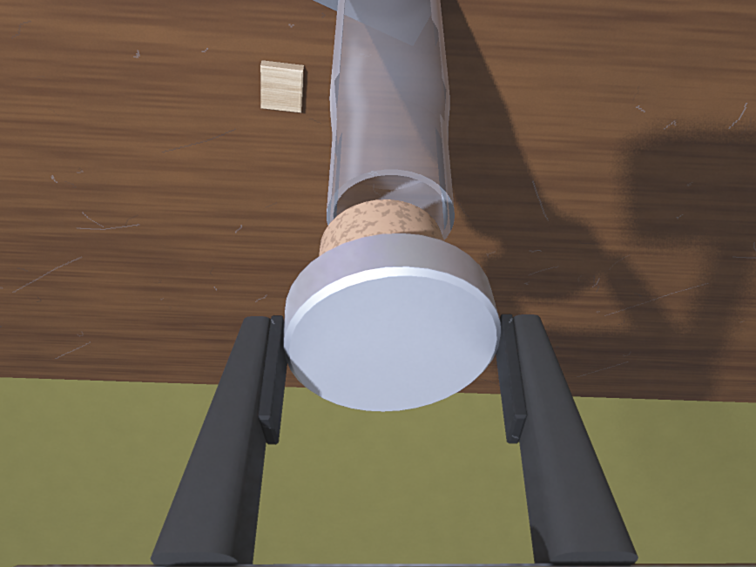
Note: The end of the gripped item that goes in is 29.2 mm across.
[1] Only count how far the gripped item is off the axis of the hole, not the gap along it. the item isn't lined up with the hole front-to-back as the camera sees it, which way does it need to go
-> back, away from the camera
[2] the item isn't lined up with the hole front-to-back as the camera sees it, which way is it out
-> forward, toward the camera
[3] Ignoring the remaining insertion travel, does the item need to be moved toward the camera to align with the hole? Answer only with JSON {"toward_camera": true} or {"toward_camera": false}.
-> {"toward_camera": false}
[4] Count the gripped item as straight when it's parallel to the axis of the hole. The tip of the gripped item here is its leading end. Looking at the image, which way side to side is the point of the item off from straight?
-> Left
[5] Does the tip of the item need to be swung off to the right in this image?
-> Yes.
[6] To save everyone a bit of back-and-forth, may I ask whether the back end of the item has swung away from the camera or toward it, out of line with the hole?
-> Toward
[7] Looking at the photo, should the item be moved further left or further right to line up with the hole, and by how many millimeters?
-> Further right, 2 mm
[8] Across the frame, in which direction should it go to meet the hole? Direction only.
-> right
